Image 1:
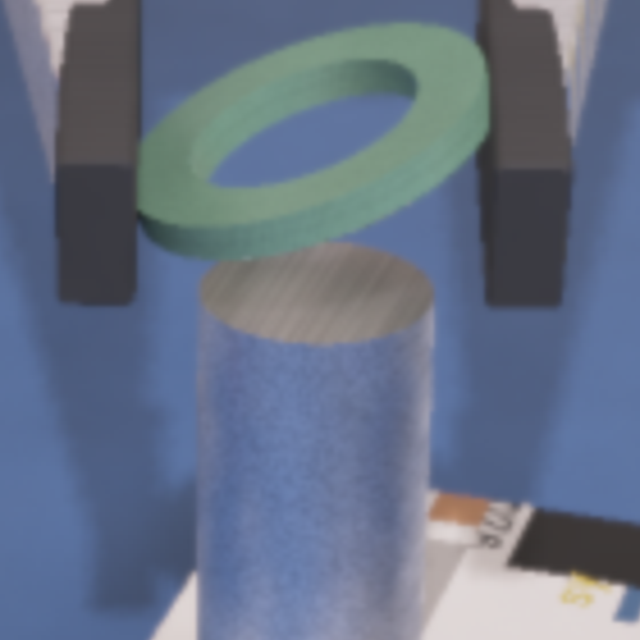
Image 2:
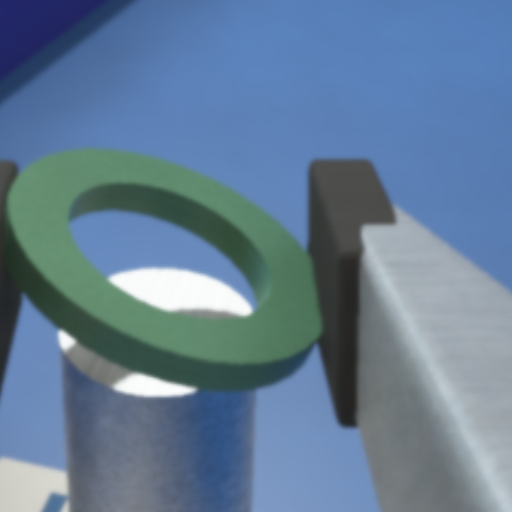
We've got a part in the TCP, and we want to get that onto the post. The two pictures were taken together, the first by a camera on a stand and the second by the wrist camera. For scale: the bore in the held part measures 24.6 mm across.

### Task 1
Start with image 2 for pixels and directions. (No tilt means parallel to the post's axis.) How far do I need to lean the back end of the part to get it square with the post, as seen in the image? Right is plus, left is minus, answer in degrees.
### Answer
-20.7°
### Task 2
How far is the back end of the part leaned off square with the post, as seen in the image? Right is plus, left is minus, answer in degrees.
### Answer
20.7°
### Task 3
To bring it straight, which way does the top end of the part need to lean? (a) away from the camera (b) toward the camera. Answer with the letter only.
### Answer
b
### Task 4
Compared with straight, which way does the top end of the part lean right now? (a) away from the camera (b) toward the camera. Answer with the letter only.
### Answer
a
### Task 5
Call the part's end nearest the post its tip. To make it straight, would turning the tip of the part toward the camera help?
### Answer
No
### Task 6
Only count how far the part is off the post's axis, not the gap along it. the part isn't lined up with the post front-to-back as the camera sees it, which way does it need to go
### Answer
back, away from the camera
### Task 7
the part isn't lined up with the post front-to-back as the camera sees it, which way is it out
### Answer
forward, toward the camera
